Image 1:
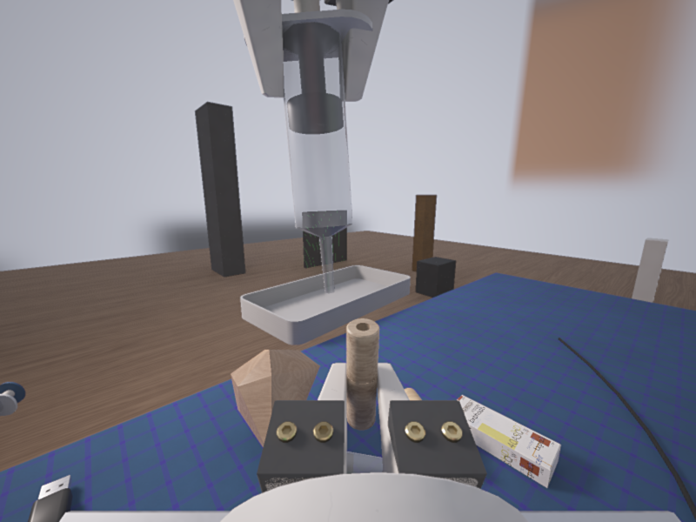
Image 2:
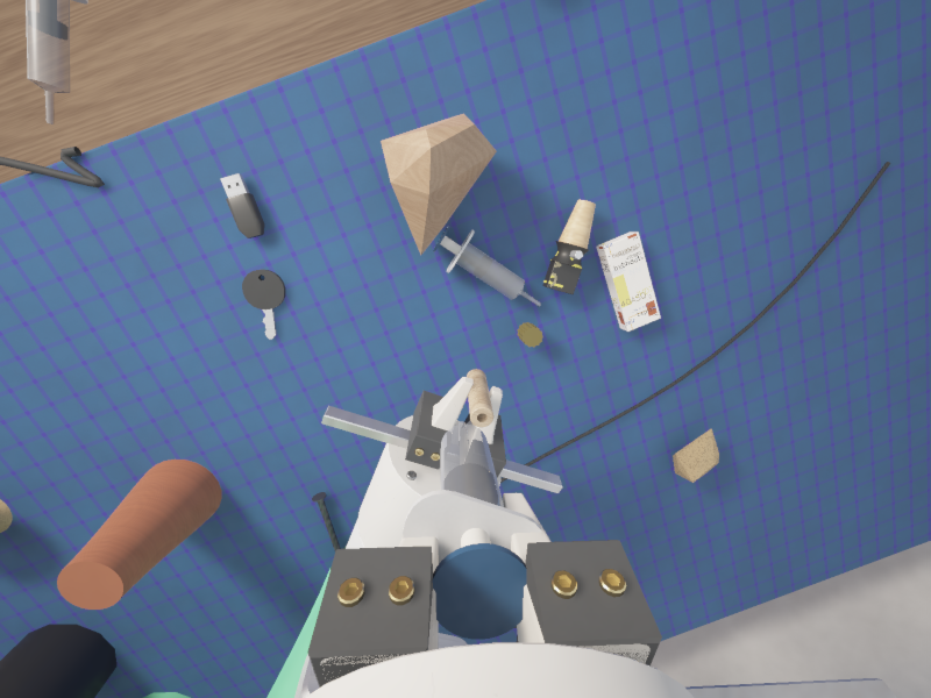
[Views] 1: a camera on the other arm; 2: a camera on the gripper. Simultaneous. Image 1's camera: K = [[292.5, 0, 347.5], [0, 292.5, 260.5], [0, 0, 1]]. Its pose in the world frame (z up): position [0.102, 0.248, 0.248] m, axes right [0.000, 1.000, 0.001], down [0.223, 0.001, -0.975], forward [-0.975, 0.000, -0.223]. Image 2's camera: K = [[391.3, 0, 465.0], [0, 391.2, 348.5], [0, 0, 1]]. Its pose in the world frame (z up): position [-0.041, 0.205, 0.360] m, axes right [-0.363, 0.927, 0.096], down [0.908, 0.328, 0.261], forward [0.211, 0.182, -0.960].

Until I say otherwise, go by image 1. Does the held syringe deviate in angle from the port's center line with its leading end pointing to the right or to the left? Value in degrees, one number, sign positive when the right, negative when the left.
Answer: 4
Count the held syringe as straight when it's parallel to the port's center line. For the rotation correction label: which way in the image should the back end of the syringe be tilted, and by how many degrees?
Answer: Right, 4°
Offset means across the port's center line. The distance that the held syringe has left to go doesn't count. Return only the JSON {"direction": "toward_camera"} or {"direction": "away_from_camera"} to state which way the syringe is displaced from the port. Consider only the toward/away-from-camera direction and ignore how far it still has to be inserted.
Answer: {"direction": "away_from_camera"}
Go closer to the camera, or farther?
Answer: Closer.
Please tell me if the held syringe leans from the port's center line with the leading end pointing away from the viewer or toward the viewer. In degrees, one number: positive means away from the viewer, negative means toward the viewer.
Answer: -11
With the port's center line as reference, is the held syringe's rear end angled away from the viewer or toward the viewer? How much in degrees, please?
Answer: away, 11°
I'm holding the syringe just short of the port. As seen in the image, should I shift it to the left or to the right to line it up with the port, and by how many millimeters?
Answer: To the right, 10 mm
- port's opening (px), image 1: (363, 326)
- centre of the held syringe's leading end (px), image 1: (329, 292)
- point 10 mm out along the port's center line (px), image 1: (363, 297)
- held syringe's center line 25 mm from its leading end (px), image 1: (322, 206)
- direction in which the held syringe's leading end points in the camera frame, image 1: [0.07, 0.98, 0.17]
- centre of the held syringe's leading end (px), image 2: (461, 424)
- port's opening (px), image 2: (482, 417)
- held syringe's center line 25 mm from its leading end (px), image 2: (465, 453)
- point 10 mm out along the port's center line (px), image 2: (484, 431)
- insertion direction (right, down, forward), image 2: [-0.04, -0.39, 0.92]
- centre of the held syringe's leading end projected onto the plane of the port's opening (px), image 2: (460, 409)
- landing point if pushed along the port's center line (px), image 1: (330, 325)
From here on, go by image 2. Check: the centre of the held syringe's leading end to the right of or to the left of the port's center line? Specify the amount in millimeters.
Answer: left, 9 mm
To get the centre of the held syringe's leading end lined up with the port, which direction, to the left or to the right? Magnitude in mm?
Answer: right, 9 mm
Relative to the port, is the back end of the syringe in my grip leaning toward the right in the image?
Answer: Yes
